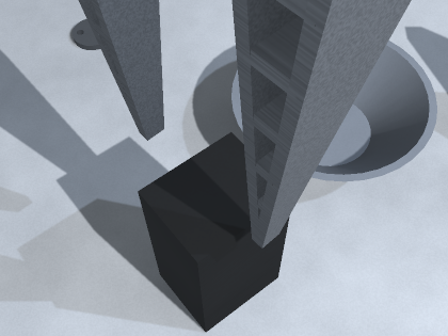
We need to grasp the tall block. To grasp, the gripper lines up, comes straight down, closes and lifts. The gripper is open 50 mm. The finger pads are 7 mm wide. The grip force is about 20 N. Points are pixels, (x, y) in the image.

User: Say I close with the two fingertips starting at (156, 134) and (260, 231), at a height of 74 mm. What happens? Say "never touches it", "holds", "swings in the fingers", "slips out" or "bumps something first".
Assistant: never touches it
